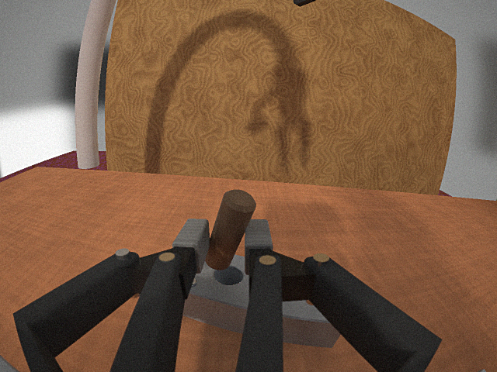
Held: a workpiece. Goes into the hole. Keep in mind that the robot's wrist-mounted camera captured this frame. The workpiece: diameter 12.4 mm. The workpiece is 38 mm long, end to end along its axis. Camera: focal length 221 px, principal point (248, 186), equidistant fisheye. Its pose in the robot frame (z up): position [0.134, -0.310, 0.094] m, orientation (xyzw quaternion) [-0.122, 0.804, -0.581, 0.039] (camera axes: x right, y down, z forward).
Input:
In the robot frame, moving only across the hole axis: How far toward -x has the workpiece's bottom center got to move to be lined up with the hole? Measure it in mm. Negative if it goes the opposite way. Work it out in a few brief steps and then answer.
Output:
Move to the right ≈ 5.7 mm, along [-0.95, -0.32, 0.00]
Move away from the viewer ≈ -0.7 mm, along [0.32, -0.95, 0.00]
x: 5.7 × -0.95 + -0.7 × 0.32 = -5.6 mm
Final answer: 5.6
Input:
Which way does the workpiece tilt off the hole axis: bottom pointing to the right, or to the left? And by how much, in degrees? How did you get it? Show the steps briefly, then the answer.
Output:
Bottom at (217, 260)
30 mm back along its center line: (234, 214)
If it were straight, that would be at (218, 202)
The difference has a component of 17.0 px to the right
At about 2.58 px/mm, that's 17.0 / 2.58 = 6.6 mm
Its upper end leans asin(6.6 / 30) = 13° that way, so its bottom points to the left
Final answer: Left, 13°
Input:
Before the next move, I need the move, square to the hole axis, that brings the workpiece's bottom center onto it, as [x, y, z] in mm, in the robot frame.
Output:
[-5.7, -1.1, 0.0]
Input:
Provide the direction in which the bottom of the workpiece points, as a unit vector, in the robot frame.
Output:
[0.29, -0.16, -0.94]
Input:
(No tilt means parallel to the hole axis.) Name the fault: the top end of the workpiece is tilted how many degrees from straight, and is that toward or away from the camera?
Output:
15 degrees toward the camera
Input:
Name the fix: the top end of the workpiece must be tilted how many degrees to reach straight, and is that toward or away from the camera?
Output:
15 degrees away from the camera
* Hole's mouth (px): (228, 274)
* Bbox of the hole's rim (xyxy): [214, 265, 243, 284]
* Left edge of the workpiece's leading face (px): (207, 259)
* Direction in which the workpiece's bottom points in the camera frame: [-0.31, 0.80, 0.51]
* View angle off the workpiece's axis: 38°
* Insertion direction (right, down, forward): [-0.08, 0.94, 0.32]
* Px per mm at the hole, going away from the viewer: 1.4
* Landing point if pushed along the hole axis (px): (216, 273)
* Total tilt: 19°
